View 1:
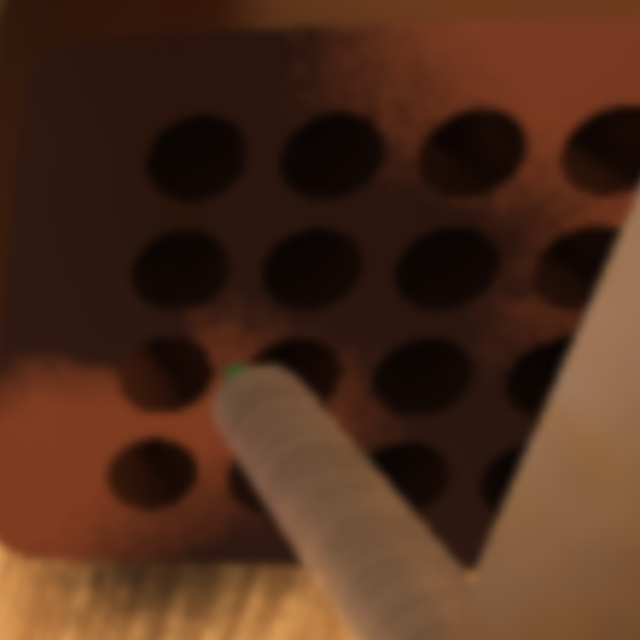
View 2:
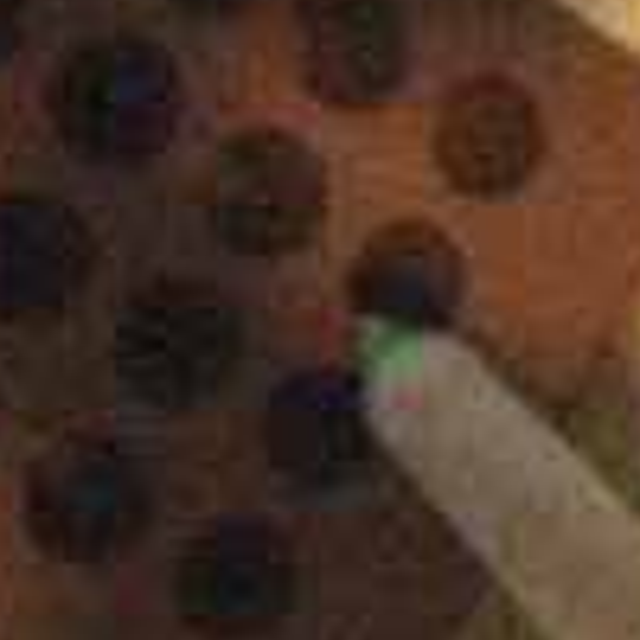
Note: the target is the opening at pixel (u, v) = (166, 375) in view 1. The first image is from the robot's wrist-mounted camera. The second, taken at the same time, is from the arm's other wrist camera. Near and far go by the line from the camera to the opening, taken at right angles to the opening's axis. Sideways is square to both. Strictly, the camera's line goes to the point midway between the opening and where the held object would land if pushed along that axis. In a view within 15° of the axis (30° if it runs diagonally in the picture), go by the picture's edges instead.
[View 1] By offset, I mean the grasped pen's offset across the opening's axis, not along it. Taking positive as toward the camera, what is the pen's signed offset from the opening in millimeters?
+3.0 mm

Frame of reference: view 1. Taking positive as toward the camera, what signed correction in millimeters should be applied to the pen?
-3.0 mm

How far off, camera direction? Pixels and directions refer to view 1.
3.0 mm too close to the camera.

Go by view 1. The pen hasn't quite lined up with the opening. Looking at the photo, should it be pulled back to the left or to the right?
It should be pulled back to the left.

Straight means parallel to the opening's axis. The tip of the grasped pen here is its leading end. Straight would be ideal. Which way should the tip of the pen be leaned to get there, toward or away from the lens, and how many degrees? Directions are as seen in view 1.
Toward the lens, 14°
